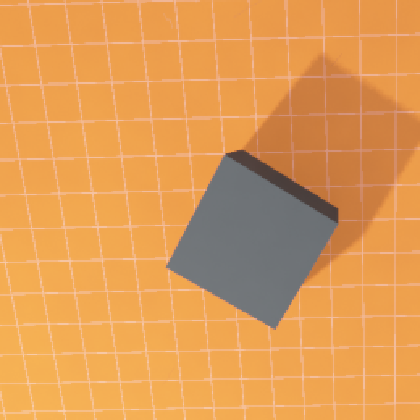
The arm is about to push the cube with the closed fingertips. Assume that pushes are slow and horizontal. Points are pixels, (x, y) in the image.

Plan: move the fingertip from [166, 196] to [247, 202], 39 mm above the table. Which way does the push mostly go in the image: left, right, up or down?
right

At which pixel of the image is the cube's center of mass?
[258, 236]

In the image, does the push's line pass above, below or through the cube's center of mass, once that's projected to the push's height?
Above it

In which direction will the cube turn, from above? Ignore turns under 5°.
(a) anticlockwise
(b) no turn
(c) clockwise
c
